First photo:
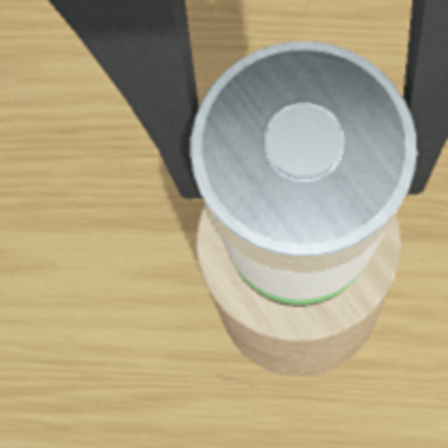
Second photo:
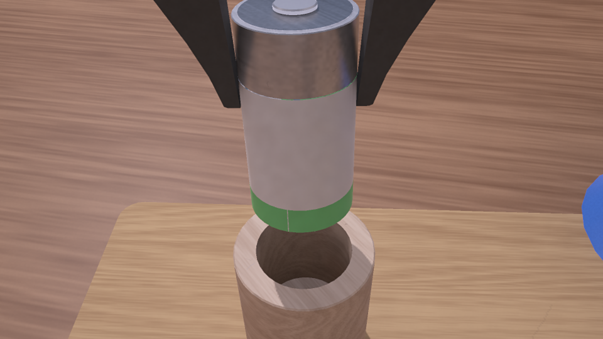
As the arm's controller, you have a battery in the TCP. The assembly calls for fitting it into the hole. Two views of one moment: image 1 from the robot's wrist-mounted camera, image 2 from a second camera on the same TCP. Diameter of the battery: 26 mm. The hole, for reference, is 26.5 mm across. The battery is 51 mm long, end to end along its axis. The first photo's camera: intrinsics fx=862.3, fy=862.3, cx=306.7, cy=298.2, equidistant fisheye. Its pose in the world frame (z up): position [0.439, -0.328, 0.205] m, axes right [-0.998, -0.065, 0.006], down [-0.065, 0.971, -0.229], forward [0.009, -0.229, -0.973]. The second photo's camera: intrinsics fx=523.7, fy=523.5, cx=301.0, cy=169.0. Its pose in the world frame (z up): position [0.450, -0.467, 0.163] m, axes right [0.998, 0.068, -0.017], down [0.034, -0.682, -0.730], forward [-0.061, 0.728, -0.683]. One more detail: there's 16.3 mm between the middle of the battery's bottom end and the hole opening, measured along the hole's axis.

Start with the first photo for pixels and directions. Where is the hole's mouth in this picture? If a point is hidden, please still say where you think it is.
(298, 238)
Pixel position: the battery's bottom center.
(299, 228)
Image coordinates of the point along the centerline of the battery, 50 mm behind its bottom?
(304, 143)
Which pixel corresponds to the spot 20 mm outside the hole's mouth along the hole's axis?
(298, 203)
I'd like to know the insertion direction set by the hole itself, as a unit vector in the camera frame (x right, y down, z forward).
[-0.01, 0.23, 0.97]
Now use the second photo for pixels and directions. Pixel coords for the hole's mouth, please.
(304, 248)
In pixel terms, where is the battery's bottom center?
(302, 199)
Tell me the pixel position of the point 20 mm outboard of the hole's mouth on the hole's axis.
(302, 197)
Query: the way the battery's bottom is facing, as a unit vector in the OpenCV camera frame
[0.03, 0.80, 0.59]
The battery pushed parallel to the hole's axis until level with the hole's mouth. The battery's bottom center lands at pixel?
(302, 239)
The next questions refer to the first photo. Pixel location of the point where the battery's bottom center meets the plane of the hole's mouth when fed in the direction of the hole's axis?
(300, 255)
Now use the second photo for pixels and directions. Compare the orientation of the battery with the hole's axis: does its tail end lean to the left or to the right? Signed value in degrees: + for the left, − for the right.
1
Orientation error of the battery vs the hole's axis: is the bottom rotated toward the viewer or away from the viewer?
Toward
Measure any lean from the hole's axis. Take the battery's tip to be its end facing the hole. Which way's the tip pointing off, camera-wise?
Toward the camera.
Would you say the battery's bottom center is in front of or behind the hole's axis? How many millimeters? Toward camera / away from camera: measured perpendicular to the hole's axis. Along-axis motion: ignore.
Behind, 3.2 mm
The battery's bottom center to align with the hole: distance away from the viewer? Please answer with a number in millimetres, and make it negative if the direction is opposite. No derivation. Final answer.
-3.2
